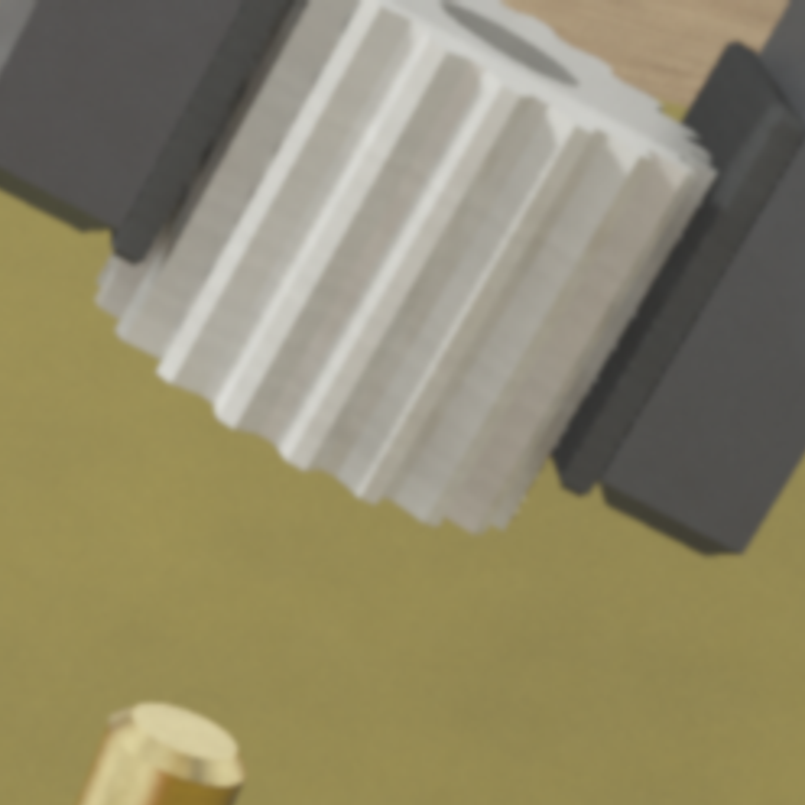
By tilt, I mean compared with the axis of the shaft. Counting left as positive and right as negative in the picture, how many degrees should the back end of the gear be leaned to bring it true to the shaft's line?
7°
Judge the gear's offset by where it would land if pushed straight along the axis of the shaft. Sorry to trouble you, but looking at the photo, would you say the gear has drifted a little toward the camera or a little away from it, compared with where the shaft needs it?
away
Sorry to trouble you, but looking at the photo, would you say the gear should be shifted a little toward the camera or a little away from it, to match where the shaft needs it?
toward
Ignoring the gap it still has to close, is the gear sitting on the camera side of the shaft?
No
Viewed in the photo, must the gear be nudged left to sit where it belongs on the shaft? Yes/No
No
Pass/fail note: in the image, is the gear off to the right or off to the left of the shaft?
Off to the left
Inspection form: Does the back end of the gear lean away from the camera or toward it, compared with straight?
The back end leans 2° away from the camera.
